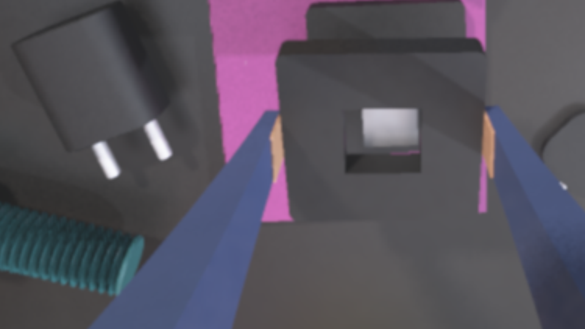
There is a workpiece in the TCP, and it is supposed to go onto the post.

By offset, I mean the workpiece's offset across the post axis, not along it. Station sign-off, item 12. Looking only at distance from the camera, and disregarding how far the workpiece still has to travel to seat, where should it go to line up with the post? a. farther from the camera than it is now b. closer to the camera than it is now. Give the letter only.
a

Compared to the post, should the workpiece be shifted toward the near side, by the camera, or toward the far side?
Toward the far side, 1.8 mm.

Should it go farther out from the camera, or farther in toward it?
Farther out from the camera, 1.8 mm.

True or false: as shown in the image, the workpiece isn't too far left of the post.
False

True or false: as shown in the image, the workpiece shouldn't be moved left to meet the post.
True

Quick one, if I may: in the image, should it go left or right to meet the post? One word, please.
right

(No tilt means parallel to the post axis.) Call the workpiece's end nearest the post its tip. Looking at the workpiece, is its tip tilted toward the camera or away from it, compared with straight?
toward

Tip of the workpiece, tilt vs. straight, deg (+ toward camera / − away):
10°
